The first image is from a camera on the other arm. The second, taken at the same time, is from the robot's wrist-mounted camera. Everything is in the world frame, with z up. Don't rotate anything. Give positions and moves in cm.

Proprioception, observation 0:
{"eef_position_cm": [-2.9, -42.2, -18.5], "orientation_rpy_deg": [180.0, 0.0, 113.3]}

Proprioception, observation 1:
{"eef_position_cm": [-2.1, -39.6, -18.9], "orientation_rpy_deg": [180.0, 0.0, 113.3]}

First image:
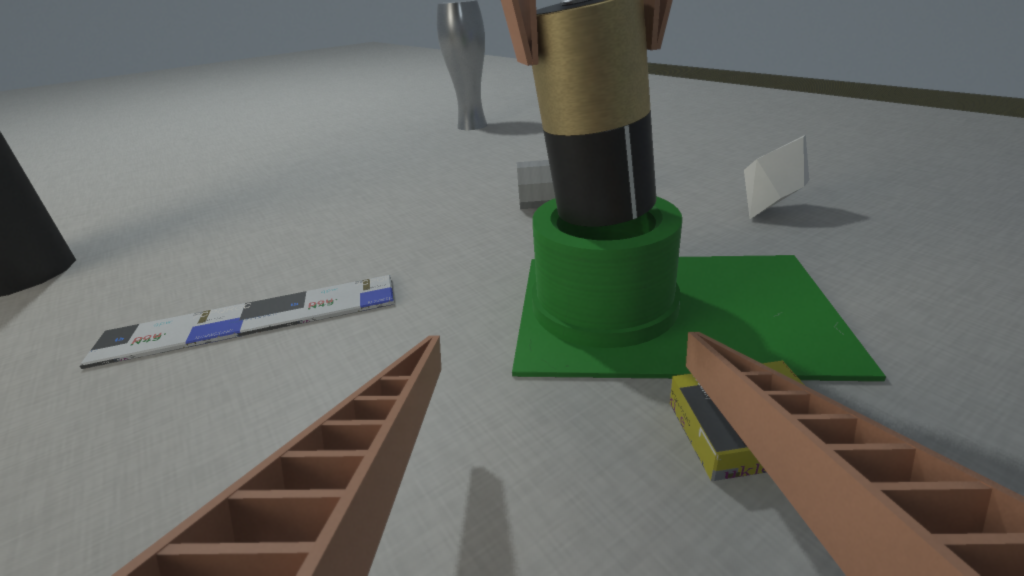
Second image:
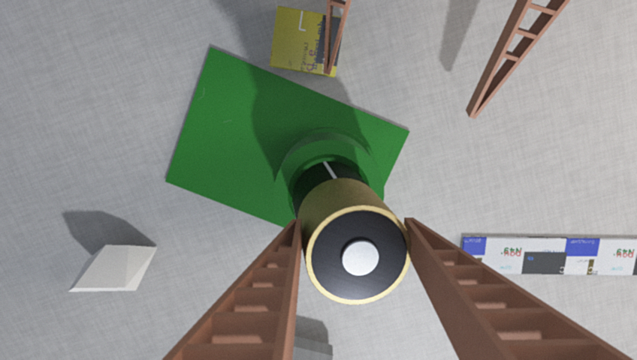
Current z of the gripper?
-18.9
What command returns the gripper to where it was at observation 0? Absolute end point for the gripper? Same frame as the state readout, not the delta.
[-2.9, -42.2, -18.5]
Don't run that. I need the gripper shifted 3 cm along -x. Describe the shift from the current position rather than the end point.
[-3.0, 0.0, 0.0]
